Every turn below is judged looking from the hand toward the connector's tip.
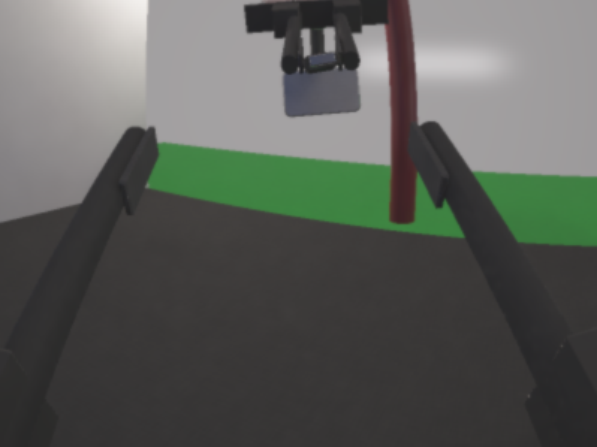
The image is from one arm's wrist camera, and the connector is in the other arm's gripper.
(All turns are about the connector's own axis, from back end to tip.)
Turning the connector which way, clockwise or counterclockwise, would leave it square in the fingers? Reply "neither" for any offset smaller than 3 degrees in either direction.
Counterclockwise
